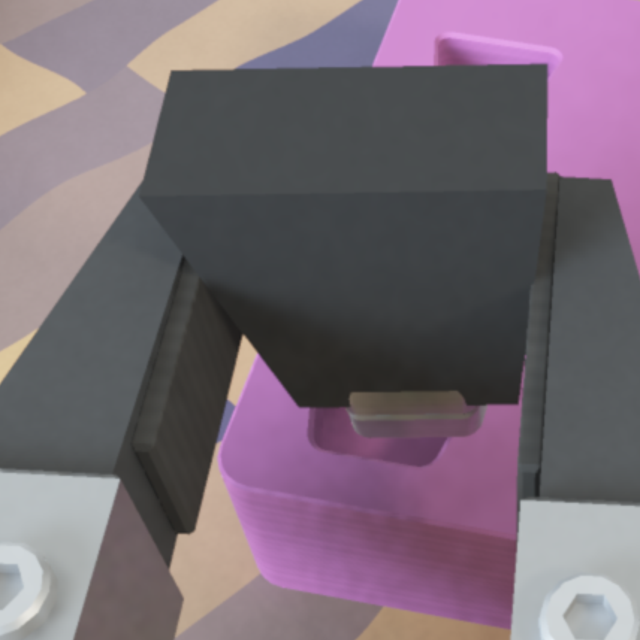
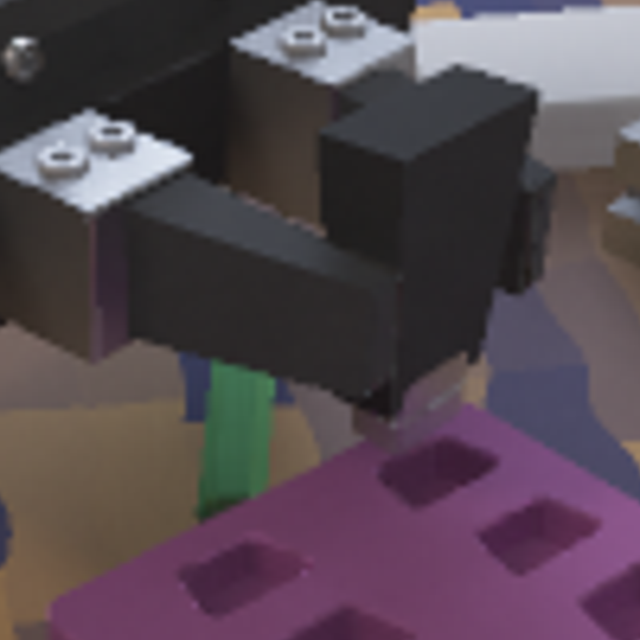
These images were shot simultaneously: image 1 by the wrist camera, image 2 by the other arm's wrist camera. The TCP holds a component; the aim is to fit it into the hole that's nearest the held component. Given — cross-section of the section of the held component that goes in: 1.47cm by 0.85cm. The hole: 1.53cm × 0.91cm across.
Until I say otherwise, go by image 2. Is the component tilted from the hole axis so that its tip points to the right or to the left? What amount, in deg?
0°

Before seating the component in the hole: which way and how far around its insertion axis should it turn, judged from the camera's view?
clockwise 10°

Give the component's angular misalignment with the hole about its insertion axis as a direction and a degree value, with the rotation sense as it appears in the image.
anticlockwise 10 deg

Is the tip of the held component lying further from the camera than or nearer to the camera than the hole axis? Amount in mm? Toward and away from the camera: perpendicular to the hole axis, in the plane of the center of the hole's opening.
2.4 mm nearer

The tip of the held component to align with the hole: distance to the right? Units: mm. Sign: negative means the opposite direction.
+4.4

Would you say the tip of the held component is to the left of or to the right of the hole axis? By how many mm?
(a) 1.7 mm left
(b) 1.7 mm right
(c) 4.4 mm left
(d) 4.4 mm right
c

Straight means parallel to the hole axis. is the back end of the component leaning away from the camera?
yes

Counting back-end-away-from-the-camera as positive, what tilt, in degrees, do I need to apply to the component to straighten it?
-4 degrees
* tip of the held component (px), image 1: [420, 398]
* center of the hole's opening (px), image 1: [383, 415]
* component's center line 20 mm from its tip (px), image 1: [389, 276]
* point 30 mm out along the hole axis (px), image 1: [352, 225]
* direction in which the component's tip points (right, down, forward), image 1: [0.02, 0.58, 0.82]
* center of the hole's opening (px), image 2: [434, 468]
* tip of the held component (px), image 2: [402, 423]
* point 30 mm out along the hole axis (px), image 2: [457, 246]
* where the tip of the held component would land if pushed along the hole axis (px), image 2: [397, 476]
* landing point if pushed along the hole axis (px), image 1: [425, 439]
